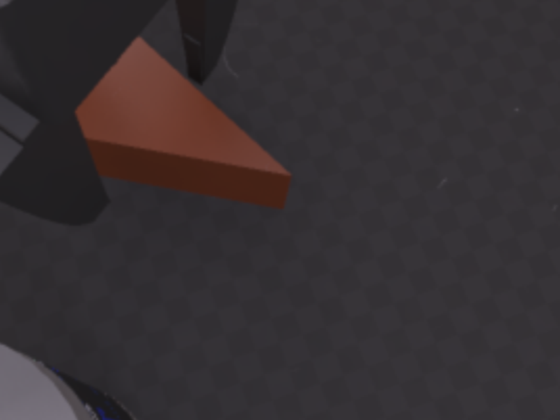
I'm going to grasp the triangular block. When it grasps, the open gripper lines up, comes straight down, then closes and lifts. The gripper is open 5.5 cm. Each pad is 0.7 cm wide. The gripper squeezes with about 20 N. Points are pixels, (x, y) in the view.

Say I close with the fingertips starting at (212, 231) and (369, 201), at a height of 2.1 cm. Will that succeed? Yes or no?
No
